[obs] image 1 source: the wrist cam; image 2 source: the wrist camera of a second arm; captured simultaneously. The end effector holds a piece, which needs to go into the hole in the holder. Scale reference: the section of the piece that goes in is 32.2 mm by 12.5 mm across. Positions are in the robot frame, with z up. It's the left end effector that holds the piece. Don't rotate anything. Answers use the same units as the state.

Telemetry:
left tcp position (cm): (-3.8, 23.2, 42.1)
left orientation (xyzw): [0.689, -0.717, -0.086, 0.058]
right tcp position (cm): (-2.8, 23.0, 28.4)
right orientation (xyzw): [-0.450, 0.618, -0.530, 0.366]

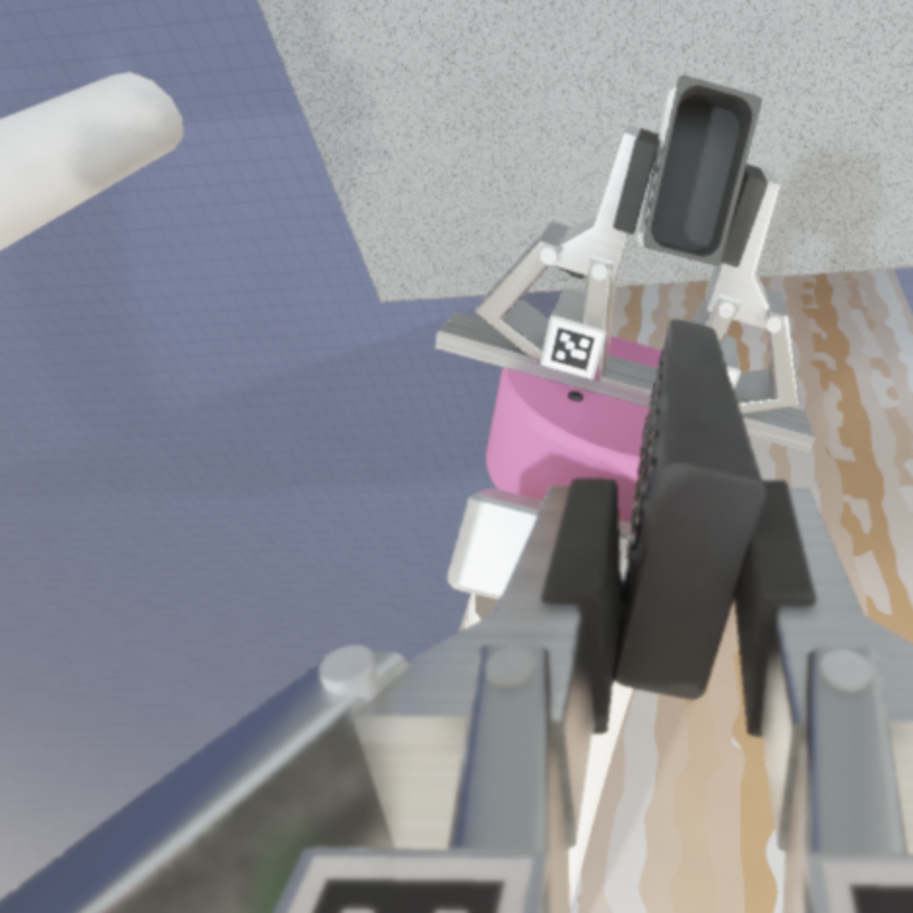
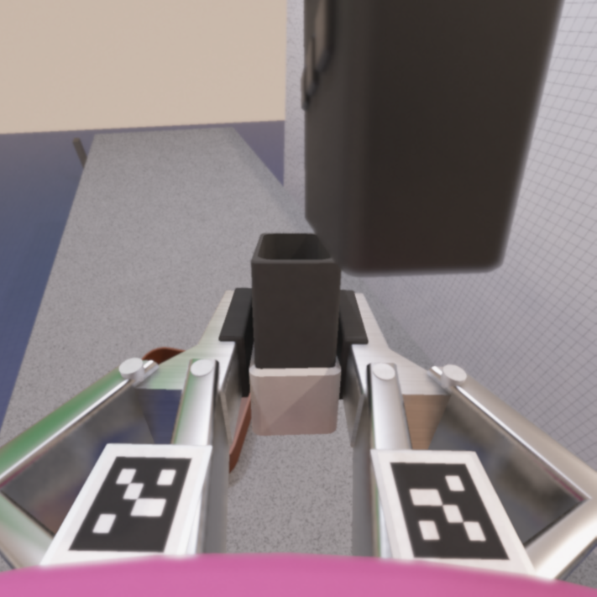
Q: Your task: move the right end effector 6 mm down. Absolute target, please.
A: (-2.8, 23.0, 27.8)
